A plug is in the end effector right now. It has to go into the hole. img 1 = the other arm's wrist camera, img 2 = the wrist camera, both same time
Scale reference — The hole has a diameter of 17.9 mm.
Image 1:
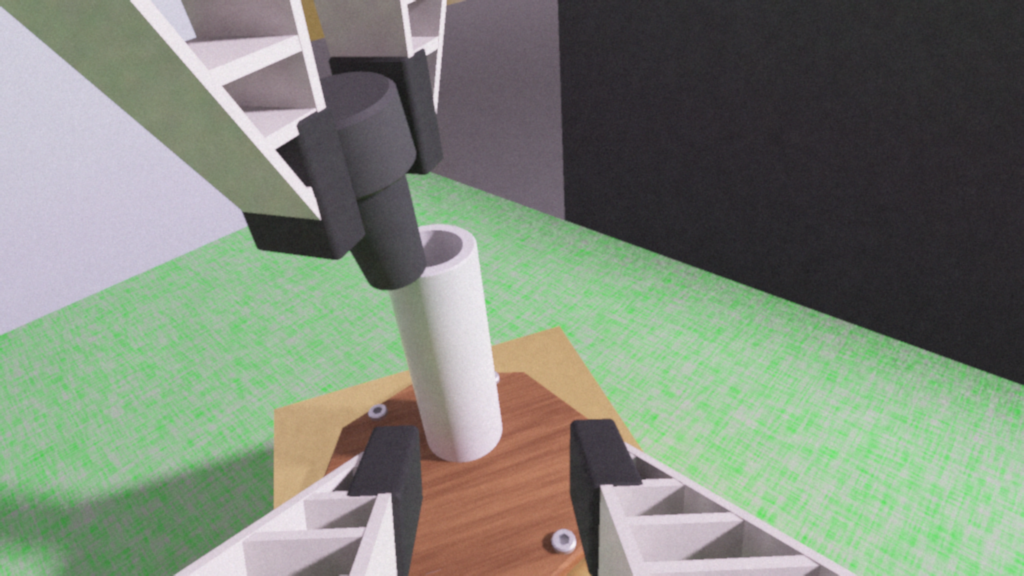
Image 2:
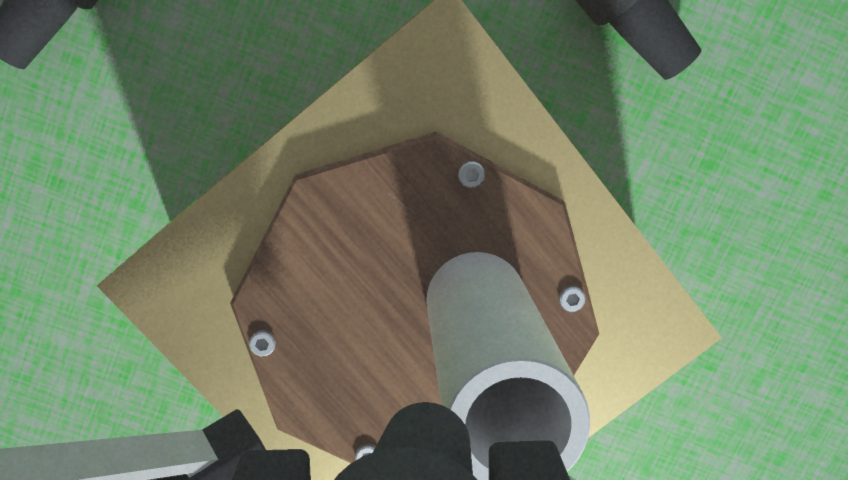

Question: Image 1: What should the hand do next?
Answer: Tilt the plug's back end 5.9° to the right and 5.4° away from the viewer, pivoting on its tip. Shift the plug 8.3 mm to the right and 13.0 mm away from the viewer. Then guide it straight in.
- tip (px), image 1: [396, 269]
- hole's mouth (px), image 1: [427, 248]
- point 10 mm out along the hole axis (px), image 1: [420, 212]
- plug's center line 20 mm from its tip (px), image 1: [367, 196]
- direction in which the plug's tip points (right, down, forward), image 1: [0.16, 0.73, 0.67]
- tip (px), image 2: [426, 442]
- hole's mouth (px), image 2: [518, 427]
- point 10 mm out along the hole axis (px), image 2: [527, 456]
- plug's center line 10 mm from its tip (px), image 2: [420, 471]
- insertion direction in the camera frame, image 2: [-0.04, -0.24, 0.97]
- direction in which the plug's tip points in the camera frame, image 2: [0.09, -0.21, 0.97]
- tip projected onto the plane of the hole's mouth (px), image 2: [425, 432]
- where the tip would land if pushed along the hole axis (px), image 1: [399, 283]
